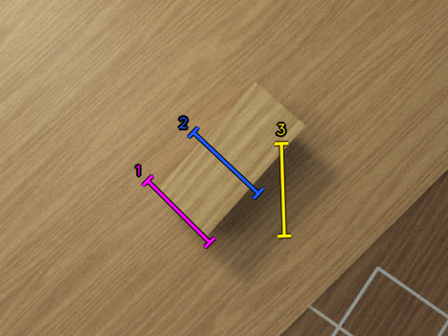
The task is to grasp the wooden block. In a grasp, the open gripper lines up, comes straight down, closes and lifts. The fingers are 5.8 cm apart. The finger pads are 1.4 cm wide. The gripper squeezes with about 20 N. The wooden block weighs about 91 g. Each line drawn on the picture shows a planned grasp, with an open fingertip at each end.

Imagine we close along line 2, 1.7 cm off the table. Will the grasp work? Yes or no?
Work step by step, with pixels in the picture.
Open fingertips: [193, 132] and [258, 193]
Way in: clear.
The fingers overlap it by 2.5 cm from their tips.
Width at the pads: 4.0 cm
Once gripped, the pads press on it head-on.
Weight: about 91 g
Center of mass: [229, 161], 0.2 cm horizontally from the middle of where it's gripped
The pads can hold that.
Answer: Yes
